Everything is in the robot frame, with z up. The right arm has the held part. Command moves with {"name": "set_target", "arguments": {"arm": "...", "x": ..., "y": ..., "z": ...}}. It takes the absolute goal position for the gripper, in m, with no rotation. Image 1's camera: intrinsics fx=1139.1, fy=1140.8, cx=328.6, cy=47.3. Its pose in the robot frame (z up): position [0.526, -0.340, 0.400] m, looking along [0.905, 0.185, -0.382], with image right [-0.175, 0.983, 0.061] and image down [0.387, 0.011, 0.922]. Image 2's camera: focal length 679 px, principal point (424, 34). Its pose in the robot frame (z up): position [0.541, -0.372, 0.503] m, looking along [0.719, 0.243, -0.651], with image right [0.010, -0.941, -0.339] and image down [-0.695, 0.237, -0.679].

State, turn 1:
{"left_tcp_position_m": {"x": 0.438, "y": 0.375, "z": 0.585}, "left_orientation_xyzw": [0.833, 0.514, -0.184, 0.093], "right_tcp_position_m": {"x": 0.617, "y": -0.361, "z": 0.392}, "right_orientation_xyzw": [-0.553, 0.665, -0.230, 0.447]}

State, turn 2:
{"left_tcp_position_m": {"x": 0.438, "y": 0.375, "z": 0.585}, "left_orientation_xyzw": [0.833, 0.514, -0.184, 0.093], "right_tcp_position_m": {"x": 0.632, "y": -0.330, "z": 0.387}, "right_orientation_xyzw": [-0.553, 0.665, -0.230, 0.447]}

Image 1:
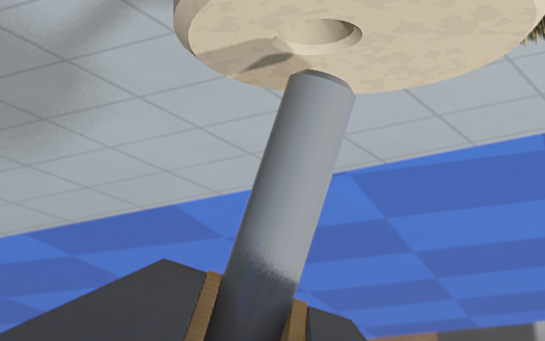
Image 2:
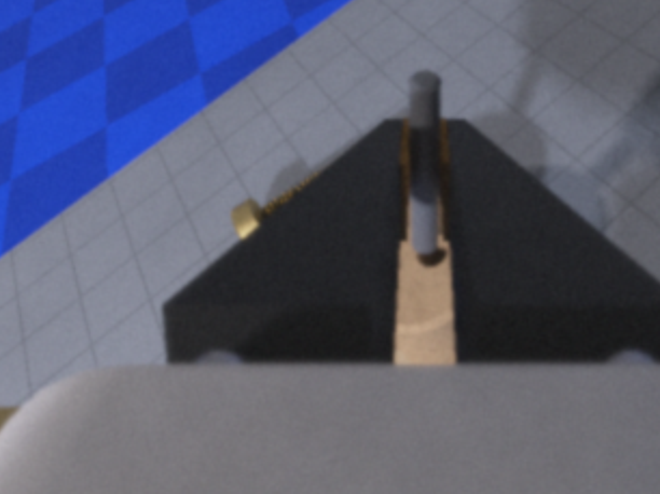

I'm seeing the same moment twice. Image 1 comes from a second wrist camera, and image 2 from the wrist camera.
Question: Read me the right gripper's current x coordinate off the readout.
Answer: 0.632
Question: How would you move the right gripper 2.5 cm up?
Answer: {"name": "set_target", "arguments": {"arm": "right", "x": 0.632, "y": -0.330, "z": 0.412}}
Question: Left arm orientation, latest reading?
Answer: [0.833, 0.514, -0.184, 0.093]
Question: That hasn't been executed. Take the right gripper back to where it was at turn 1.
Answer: {"name": "set_target", "arguments": {"arm": "right", "x": 0.617, "y": -0.361, "z": 0.392}}
